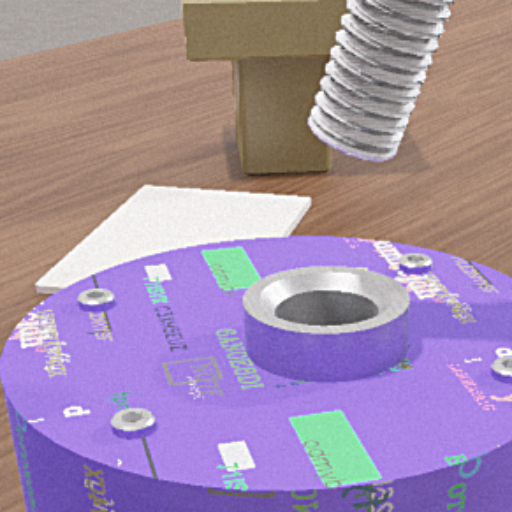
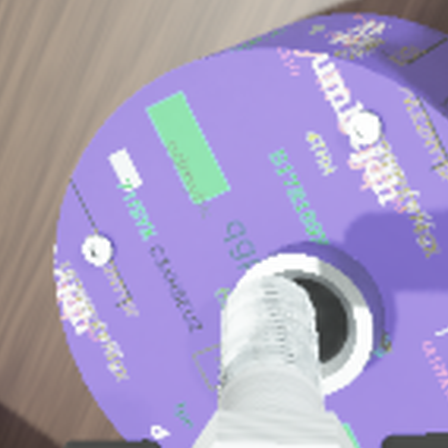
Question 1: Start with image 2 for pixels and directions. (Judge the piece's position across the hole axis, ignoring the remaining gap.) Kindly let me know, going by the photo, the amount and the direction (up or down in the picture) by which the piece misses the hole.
Up, 8 mm

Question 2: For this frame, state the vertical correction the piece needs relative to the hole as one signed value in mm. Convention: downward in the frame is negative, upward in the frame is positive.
-8 mm

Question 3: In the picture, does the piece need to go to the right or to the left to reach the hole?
It needs to go to the left.

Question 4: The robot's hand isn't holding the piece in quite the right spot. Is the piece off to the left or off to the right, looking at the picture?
It's off to the right.

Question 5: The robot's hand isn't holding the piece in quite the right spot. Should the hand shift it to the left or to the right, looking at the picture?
It should shift it to the left.

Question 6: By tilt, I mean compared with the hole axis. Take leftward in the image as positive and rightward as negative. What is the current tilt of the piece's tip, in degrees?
20°
